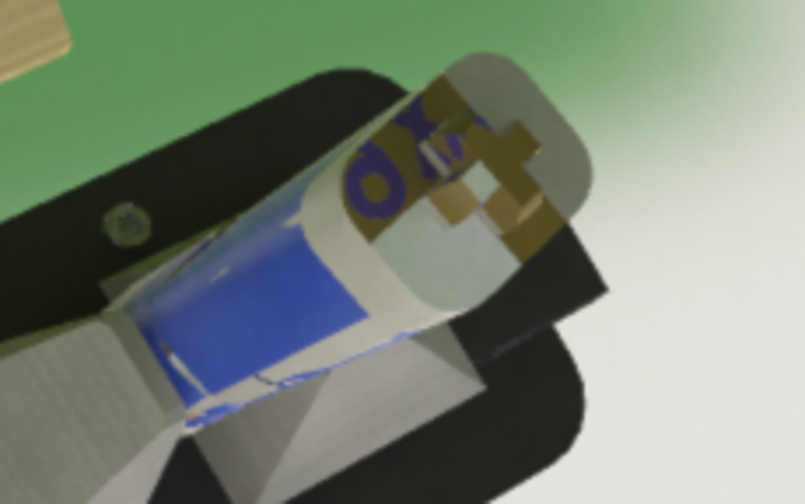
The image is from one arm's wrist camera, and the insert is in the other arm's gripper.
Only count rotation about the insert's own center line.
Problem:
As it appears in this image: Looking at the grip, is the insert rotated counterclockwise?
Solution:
yes
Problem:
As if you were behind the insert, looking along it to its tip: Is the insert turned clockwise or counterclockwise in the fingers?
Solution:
clockwise
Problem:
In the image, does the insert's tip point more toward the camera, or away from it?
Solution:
toward
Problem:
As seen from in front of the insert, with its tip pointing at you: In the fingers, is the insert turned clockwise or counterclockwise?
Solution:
counterclockwise
